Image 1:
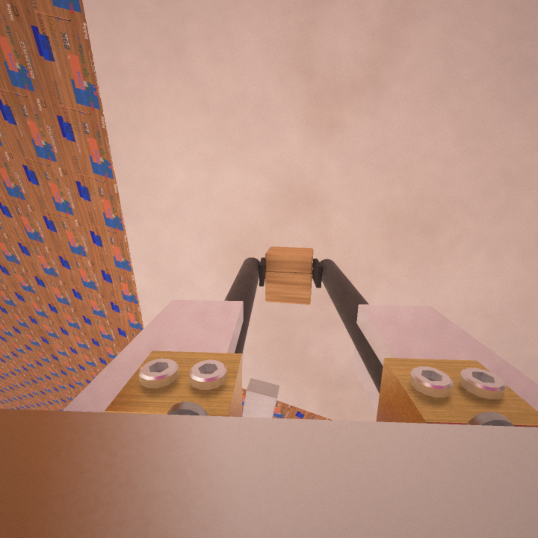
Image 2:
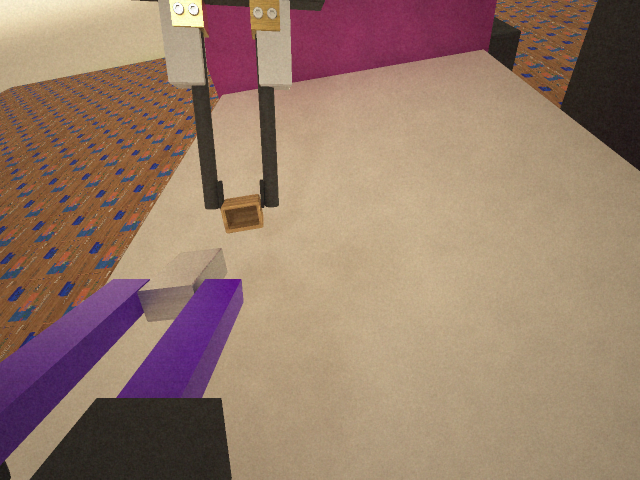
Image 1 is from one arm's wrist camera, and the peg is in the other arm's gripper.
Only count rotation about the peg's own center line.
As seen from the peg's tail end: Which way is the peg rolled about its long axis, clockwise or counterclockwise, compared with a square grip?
counterclockwise

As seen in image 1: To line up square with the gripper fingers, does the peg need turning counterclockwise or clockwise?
counterclockwise

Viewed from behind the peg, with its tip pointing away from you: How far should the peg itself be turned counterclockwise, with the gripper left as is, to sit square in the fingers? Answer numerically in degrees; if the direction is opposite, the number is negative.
-7
